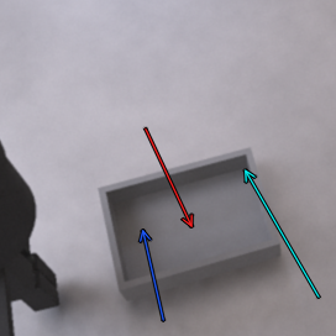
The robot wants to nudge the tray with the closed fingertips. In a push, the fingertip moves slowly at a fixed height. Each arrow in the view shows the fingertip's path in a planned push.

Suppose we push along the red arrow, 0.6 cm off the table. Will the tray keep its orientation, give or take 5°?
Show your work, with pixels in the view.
The push goes from (145, 128) to (191, 225).
In the view, it goes mostly down.
The center of mass is at (191, 224).
The push's line passes through the center of mass.
Pushing down, through the center of mass, slides it with almost no turn.
Answer: Yes.
